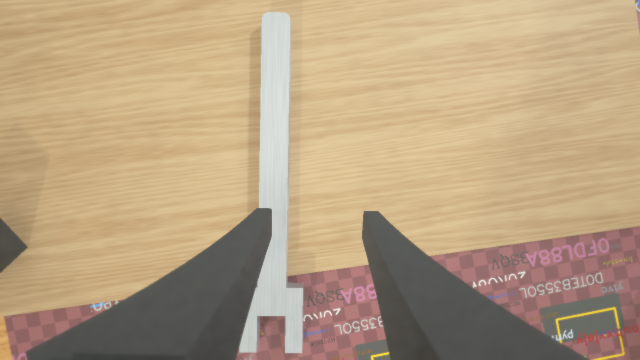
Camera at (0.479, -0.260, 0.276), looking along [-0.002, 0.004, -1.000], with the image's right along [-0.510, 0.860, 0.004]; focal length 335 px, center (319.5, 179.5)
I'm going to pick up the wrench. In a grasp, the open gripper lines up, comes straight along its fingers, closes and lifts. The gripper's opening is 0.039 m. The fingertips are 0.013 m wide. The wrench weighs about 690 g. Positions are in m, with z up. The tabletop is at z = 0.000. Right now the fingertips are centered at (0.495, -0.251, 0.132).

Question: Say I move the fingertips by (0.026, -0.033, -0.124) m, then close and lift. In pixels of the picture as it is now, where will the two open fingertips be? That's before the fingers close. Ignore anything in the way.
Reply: (242, 209) and (290, 210)

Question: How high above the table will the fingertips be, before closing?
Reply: 0.008 m

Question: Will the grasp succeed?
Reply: Yes

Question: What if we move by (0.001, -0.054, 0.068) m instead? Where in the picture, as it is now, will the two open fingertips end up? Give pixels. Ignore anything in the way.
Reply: (25, 143) and (197, 148)

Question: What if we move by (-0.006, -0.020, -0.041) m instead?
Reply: (256, 183) and (327, 185)

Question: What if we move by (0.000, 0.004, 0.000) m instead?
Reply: (280, 226) and (371, 228)

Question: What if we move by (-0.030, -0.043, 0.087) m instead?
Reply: (72, 3) and (302, 9)
